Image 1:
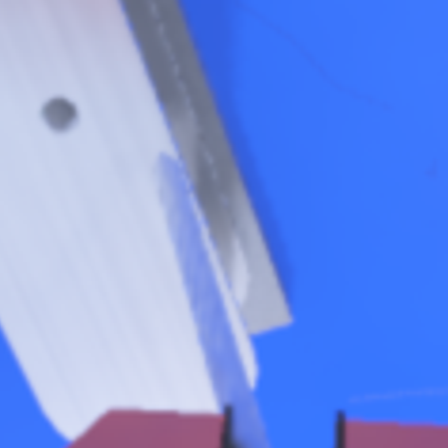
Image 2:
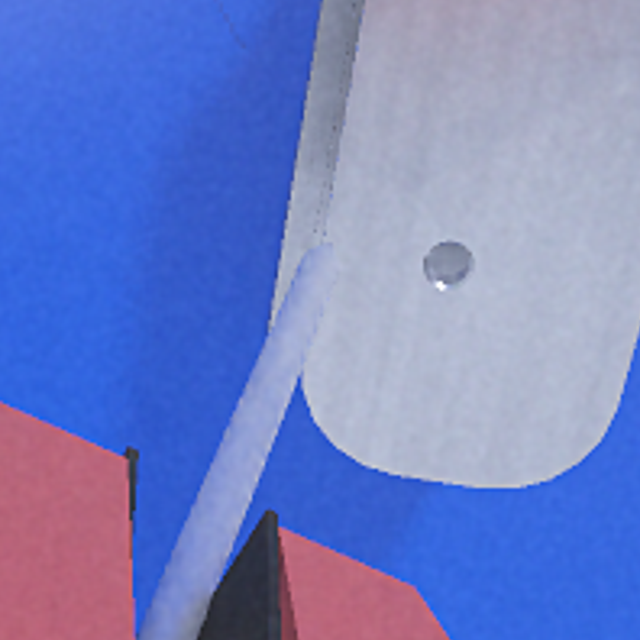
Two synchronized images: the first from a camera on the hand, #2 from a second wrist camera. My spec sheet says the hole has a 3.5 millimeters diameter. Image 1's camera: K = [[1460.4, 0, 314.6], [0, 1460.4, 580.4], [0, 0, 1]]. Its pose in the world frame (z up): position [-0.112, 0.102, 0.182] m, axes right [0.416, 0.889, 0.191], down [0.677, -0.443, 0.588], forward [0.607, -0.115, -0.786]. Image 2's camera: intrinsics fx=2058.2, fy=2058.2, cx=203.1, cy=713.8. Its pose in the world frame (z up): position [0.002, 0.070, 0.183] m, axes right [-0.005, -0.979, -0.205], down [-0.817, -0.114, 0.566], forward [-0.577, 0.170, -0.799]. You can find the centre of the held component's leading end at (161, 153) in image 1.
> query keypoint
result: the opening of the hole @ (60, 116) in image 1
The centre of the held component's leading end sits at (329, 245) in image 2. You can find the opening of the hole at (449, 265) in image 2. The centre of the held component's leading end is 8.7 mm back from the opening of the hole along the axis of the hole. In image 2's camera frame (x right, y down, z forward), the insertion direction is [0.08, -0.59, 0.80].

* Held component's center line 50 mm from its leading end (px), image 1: (241, 419)
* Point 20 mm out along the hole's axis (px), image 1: (47, 196)
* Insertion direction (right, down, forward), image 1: [-0.08, -0.63, 0.78]
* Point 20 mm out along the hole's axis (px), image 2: (452, 381)
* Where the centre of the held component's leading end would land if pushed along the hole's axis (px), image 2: (333, 199)
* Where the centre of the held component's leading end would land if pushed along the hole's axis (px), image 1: (162, 120)
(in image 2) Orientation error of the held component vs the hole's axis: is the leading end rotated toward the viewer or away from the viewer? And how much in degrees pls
Away, 4°
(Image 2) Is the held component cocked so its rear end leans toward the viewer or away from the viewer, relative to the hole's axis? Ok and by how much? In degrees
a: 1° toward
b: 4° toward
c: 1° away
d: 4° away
b
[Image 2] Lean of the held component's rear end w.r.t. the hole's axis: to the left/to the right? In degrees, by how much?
Left, 6°
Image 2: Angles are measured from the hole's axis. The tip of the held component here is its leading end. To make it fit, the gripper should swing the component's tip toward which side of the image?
Left
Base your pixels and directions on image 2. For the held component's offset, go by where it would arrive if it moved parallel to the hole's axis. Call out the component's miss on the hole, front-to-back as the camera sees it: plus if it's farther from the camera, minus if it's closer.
-5.4 mm
